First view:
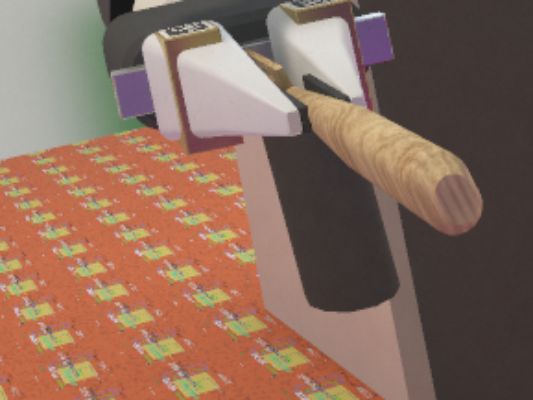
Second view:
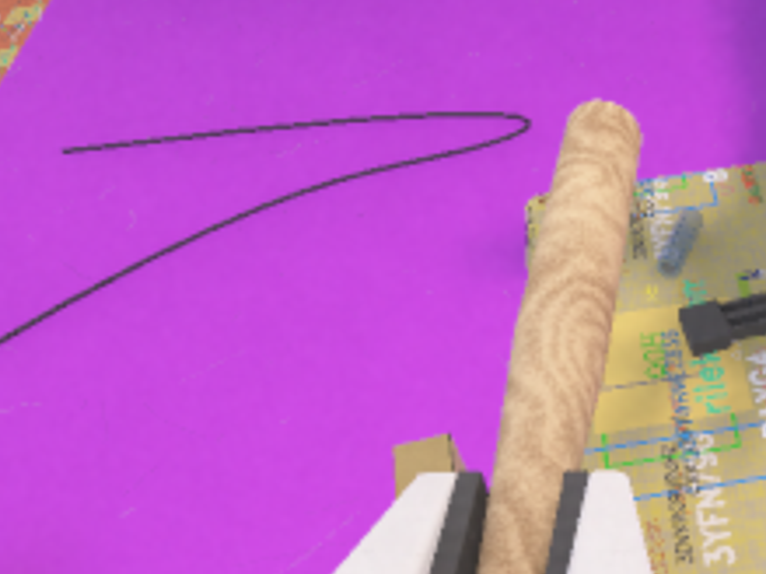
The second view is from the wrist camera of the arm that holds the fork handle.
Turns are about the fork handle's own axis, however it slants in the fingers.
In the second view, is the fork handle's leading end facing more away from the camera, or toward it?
away
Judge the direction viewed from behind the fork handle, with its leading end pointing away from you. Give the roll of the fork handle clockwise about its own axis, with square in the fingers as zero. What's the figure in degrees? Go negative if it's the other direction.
+15
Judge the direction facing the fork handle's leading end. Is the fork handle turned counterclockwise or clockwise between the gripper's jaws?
counterclockwise
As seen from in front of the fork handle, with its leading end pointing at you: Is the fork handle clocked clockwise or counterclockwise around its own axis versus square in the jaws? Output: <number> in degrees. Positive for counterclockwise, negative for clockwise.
+15
